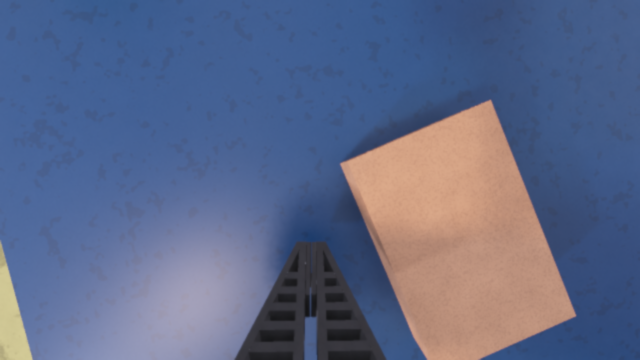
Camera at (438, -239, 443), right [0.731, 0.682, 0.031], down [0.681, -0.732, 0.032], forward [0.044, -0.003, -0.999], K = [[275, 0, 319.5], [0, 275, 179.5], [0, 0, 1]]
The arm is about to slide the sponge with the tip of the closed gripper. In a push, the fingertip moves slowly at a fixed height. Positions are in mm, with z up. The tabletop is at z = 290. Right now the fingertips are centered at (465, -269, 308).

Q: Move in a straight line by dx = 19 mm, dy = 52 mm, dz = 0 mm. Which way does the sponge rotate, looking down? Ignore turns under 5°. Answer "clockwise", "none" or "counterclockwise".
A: clockwise

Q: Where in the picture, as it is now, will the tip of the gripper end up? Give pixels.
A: (409, 202)

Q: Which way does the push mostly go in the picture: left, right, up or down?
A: right

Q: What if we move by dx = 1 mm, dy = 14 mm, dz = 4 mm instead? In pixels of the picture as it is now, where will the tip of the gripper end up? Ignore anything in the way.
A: (332, 236)

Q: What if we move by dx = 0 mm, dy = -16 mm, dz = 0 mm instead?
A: (288, 277)

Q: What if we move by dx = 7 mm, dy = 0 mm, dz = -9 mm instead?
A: (320, 256)

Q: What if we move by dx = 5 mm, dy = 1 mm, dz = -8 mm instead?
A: (320, 254)
